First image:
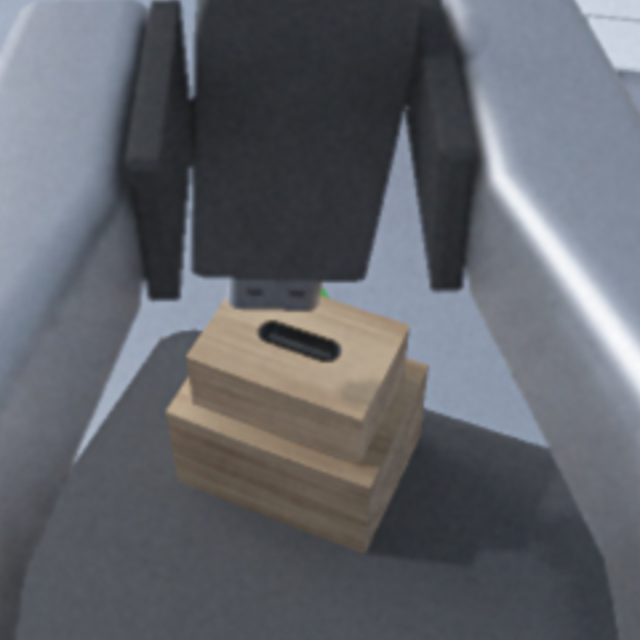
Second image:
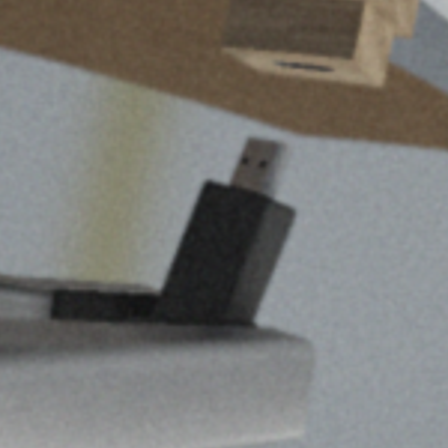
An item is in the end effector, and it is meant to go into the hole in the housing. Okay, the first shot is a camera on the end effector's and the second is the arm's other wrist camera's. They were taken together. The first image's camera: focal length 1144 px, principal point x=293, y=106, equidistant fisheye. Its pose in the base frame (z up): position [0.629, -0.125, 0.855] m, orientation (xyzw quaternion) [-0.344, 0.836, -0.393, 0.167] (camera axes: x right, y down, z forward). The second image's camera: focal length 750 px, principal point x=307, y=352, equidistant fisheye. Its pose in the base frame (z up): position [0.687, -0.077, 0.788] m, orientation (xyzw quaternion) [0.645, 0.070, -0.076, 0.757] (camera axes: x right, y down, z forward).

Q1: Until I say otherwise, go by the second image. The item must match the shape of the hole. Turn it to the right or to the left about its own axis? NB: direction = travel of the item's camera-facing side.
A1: right
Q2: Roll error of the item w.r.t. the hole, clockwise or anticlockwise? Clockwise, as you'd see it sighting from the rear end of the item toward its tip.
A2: anticlockwise
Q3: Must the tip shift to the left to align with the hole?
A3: no
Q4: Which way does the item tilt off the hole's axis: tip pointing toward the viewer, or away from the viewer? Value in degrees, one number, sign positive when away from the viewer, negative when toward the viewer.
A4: 2
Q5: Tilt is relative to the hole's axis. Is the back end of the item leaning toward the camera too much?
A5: Yes
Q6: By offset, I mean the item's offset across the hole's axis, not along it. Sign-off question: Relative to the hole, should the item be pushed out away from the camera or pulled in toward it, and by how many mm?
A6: Out away from the camera, 4.6 mm
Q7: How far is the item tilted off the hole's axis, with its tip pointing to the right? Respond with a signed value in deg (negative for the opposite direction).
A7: 10
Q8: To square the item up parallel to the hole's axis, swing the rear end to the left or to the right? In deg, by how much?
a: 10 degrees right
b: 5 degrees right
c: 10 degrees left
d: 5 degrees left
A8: a
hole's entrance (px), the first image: x=299, y=341
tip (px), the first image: x=273, y=300
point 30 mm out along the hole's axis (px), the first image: x=297, y=106
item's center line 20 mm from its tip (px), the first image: x=289, y=161
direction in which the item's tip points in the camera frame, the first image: [-0.08, 0.66, 0.75]
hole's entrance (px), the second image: x=302, y=66
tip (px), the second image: x=271, y=141
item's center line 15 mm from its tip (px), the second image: x=225, y=252
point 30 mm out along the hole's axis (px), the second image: x=256, y=287
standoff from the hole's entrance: 11.3 mm
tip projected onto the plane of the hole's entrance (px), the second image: x=289, y=56
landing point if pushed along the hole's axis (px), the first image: x=276, y=376
